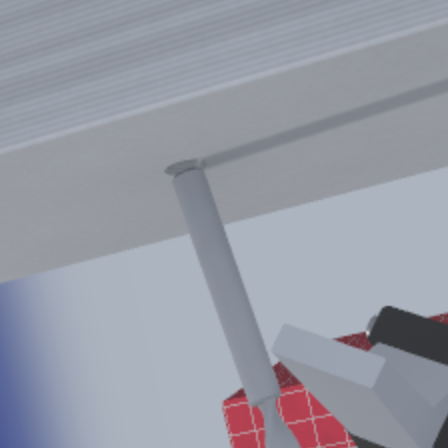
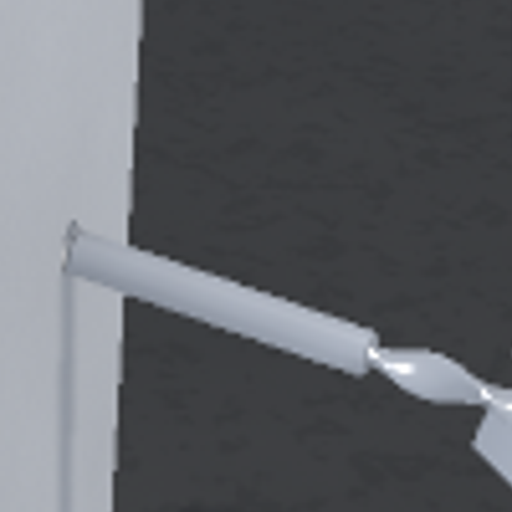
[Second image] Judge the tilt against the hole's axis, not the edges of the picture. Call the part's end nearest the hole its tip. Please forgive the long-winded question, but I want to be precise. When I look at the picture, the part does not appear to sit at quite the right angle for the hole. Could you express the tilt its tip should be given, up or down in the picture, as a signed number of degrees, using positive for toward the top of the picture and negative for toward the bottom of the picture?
-9°
